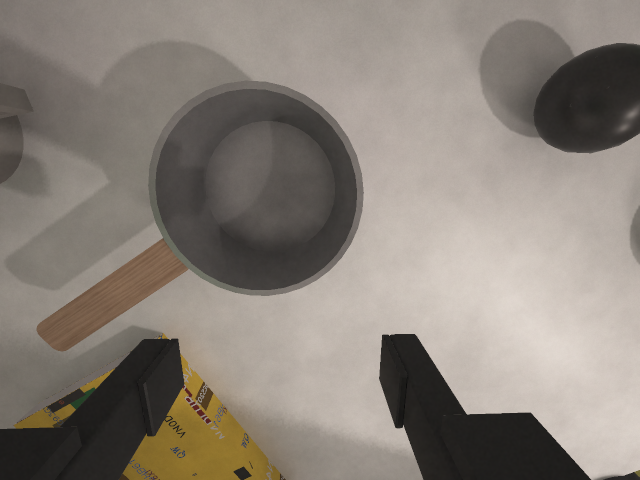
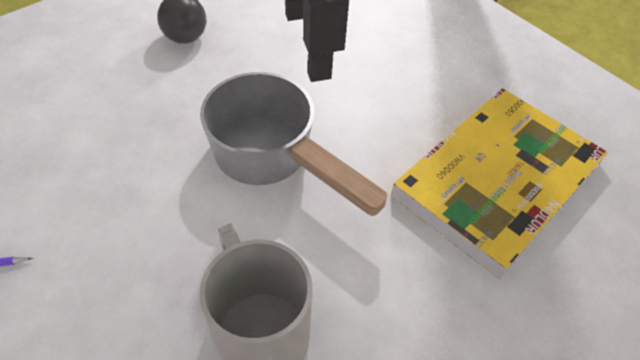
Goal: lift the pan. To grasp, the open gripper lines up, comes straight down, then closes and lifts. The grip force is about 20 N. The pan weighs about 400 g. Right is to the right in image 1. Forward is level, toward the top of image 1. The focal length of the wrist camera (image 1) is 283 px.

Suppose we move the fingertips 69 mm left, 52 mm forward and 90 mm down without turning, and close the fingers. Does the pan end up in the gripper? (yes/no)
yes
